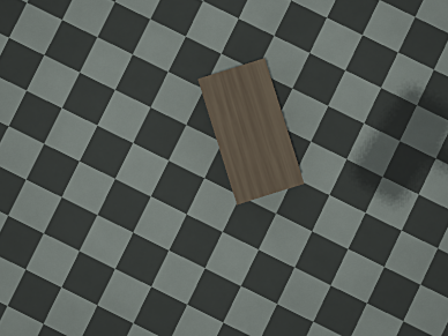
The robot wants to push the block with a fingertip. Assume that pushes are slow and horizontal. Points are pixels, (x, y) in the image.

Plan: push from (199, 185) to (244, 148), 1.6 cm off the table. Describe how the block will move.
It slides, and turns counterclockwise by about 25° (seen from above).
